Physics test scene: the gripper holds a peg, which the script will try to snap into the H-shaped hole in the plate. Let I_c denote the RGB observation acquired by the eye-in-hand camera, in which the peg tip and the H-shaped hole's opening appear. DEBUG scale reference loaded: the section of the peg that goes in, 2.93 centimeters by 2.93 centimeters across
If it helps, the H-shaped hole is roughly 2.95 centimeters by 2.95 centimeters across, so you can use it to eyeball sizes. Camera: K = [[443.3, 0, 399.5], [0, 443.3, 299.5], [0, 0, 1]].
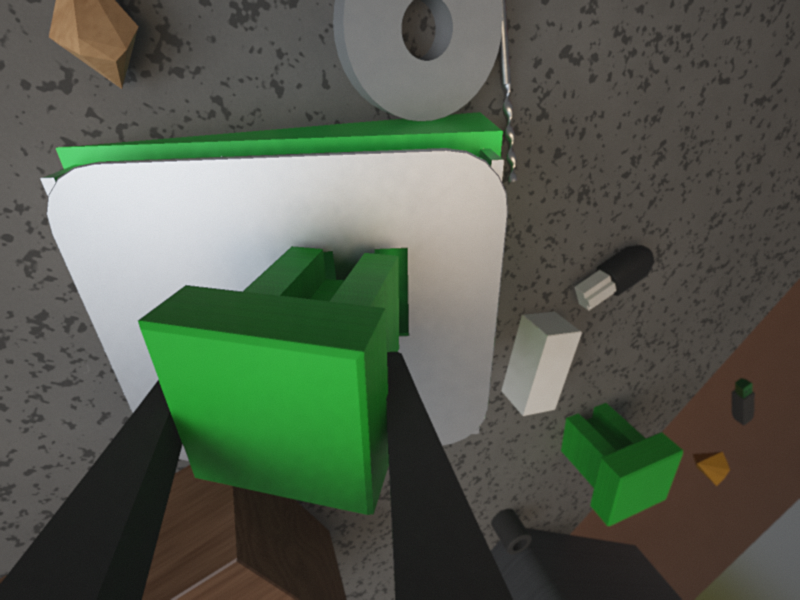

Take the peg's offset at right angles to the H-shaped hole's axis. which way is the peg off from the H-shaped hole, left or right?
left
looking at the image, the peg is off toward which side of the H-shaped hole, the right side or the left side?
the left side
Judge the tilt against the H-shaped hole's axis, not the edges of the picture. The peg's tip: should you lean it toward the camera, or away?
away
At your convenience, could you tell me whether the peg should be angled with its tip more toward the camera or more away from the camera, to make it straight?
Away
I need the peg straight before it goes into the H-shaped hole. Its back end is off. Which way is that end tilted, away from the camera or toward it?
Away from the camera.
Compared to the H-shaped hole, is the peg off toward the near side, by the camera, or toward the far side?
Toward the near side, 1.6 mm.
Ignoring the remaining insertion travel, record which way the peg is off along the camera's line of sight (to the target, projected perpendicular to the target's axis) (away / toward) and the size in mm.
Toward, 1.6 mm
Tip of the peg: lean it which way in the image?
Left
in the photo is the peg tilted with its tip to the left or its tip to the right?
right
